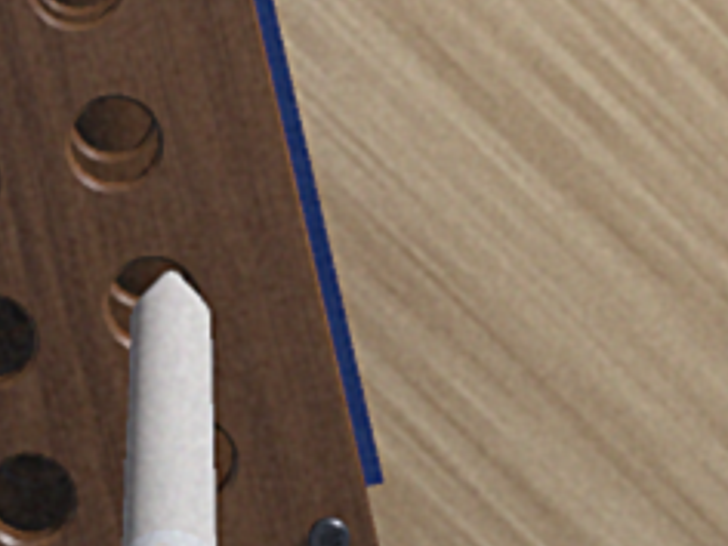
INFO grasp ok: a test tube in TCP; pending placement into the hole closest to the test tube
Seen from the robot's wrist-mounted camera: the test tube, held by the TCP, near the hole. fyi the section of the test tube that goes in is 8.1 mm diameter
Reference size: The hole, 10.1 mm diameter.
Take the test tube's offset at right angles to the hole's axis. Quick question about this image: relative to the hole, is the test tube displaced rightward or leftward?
It's displaced rightward.

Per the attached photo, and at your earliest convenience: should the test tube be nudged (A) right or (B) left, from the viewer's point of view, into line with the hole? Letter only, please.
B

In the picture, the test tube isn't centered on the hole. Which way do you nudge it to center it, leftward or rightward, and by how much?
Leftward, 1.5 mm

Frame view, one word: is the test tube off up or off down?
up

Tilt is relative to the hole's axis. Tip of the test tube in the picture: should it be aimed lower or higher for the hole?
lower

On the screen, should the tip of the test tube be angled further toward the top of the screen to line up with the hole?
No

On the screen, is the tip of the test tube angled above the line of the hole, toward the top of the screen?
Yes

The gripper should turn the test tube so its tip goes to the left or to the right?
So the tip goes to the left.
